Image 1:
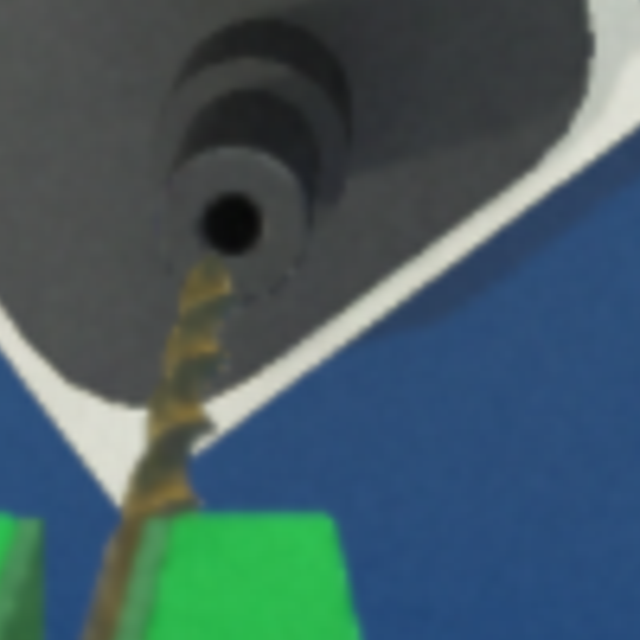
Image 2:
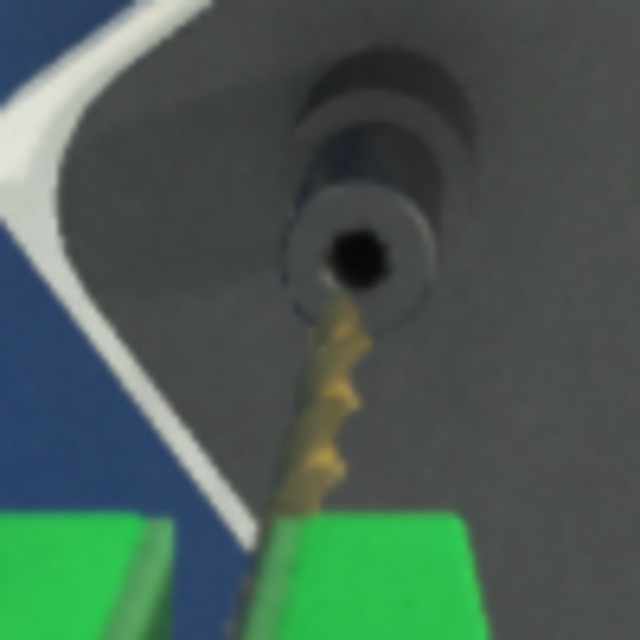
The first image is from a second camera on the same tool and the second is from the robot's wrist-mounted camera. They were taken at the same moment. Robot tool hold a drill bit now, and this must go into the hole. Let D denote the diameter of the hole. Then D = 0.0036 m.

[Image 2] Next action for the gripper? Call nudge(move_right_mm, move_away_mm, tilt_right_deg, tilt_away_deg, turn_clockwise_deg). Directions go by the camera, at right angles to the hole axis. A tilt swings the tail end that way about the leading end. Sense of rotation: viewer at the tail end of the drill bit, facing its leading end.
nudge(-0.1, 0.0, 0, 0, 0)
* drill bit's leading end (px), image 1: (215, 283)
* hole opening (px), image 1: (232, 227)
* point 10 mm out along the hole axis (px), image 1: (219, 281)
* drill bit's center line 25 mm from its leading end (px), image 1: (169, 473)
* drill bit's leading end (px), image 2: (346, 321)
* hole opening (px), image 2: (357, 262)
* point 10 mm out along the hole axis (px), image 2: (343, 319)
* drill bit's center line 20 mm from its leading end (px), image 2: (310, 470)
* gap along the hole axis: 10 mm
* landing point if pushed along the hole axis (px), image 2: (359, 262)
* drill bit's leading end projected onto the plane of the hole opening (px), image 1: (229, 227)
